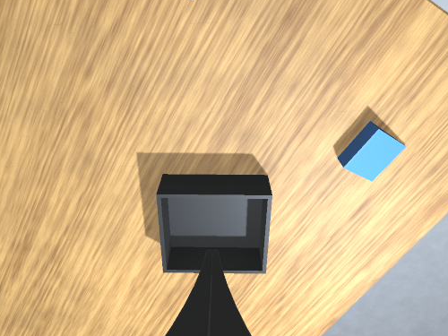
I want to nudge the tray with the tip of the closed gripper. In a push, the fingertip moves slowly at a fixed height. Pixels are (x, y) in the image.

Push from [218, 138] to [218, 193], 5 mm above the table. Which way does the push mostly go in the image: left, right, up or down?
down

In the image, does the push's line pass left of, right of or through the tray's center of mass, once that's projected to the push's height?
Through it

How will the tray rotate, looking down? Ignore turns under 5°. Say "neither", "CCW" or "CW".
neither
